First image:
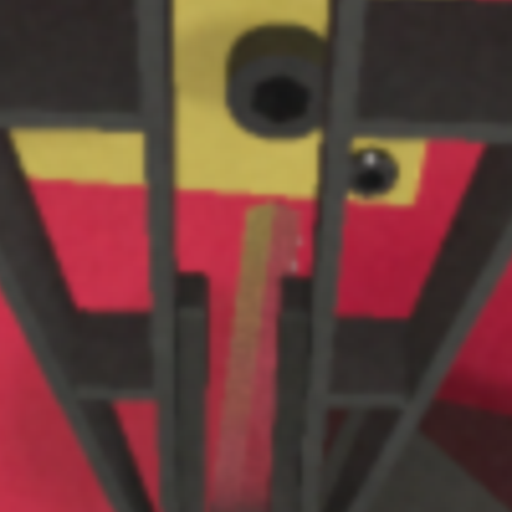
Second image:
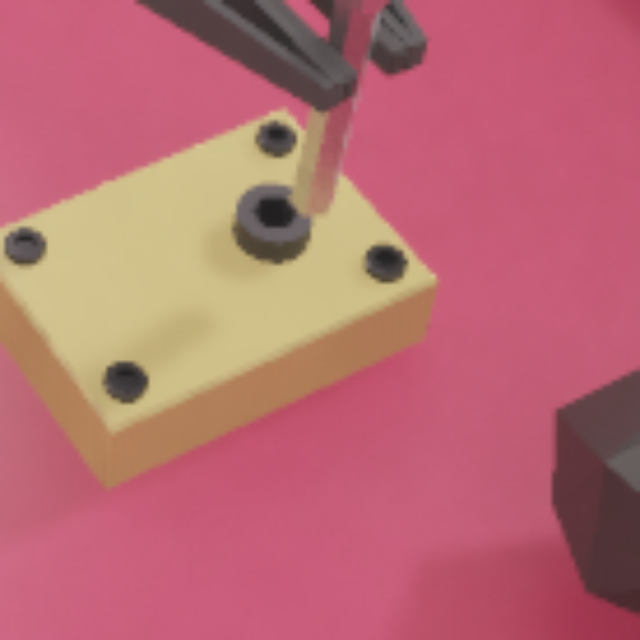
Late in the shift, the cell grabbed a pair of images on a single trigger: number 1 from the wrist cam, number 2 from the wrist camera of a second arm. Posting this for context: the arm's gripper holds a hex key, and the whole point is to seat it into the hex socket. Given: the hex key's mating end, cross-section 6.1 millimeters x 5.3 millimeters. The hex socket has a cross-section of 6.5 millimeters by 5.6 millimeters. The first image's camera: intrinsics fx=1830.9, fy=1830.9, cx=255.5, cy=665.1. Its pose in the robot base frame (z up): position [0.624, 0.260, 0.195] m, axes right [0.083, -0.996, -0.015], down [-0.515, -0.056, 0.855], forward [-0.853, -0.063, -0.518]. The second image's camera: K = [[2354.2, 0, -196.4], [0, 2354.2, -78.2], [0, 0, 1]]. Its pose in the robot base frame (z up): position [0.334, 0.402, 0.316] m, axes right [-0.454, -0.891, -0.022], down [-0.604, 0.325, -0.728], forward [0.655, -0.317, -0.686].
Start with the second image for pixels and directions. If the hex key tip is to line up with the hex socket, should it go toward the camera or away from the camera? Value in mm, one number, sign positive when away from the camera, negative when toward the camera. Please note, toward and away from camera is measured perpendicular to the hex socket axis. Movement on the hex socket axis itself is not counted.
5
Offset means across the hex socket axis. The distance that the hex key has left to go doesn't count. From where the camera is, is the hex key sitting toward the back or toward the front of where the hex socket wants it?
front
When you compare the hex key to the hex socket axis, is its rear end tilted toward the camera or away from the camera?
toward
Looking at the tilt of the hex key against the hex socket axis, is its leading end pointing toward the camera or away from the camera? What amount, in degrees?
away, 7.4 degrees
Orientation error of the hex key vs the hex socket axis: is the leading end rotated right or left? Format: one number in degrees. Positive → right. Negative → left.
-1.2
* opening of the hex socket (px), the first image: (280, 99)
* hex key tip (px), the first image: (274, 218)
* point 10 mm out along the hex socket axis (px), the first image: (279, 172)
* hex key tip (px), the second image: (311, 201)
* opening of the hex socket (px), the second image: (274, 212)
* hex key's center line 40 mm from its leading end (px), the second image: (352, 29)
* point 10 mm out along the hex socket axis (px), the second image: (283, 166)
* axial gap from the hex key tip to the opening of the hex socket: 9 mm
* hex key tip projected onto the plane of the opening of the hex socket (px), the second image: (303, 244)
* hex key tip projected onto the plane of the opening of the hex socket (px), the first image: (275, 150)
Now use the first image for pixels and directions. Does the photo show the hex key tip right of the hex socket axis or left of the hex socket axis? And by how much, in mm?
0 mm
